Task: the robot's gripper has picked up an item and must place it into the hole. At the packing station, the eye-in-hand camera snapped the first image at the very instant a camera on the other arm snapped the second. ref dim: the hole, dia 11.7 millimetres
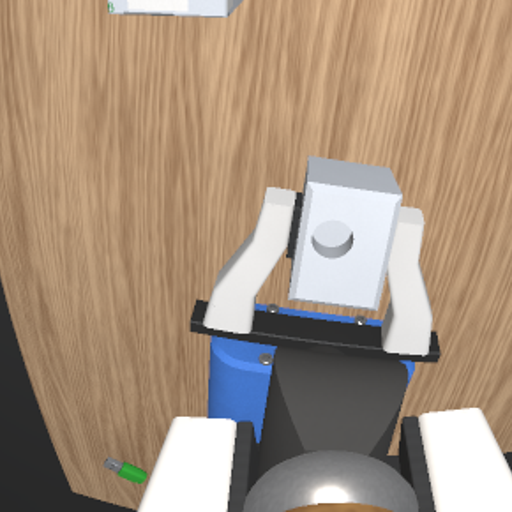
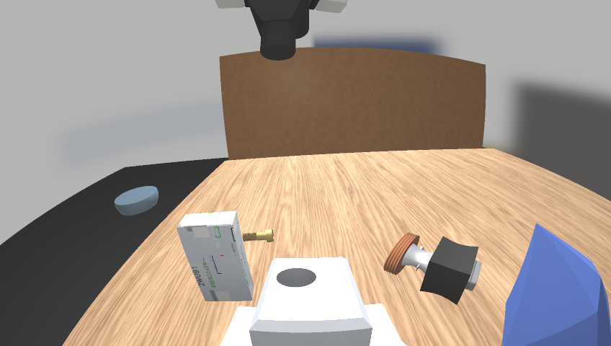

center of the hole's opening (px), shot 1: (332,239)
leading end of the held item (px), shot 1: (321,369)
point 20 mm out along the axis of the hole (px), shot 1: (335,270)
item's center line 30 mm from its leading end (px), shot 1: (329,486)
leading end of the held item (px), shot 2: (277,52)
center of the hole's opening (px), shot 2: (296,276)
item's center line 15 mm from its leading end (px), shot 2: (279,13)
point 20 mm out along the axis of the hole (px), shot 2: (293,211)
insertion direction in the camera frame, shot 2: [0.02, 1.00, 0.07]
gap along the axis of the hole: 64.5 mm
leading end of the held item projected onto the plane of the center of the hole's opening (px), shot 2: (282,274)
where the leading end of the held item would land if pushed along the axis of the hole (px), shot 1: (318,232)
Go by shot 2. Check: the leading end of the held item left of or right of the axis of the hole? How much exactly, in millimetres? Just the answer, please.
left, 3.9 mm
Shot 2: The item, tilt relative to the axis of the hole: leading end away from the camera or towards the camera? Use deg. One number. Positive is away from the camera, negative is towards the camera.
-4
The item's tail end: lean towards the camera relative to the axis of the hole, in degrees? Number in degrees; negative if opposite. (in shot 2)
-4
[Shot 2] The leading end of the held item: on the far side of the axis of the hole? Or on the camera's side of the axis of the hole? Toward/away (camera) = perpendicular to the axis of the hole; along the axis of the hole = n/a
far side
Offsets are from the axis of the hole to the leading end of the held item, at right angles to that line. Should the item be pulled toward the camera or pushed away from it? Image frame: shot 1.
pushed
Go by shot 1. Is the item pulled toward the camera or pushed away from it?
pulled
